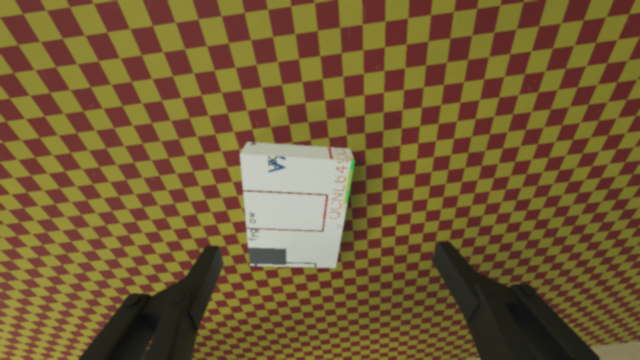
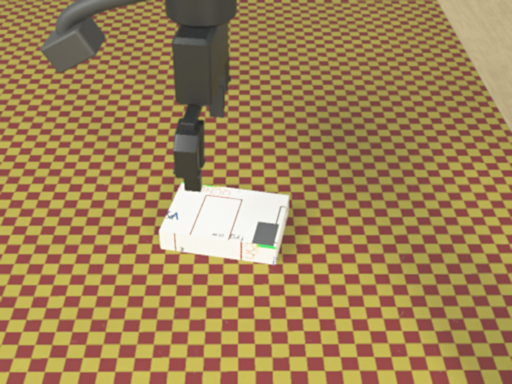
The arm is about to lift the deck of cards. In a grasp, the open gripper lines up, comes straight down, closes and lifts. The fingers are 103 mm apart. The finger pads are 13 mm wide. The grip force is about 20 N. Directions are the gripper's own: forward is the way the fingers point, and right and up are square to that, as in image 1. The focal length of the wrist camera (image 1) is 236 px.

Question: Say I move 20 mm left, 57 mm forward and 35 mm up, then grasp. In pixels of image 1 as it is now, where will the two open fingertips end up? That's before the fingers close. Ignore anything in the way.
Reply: (206, 141) and (375, 142)

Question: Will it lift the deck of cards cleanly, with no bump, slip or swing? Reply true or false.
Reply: false

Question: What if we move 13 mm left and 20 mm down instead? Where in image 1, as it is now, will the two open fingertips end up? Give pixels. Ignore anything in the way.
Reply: (202, 283) and (400, 278)

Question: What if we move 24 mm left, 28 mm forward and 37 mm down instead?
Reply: (207, 263) and (365, 260)

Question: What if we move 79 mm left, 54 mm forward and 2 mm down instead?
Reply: (126, 196) and (284, 195)

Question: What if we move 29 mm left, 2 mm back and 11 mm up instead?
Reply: (148, 242) and (381, 238)
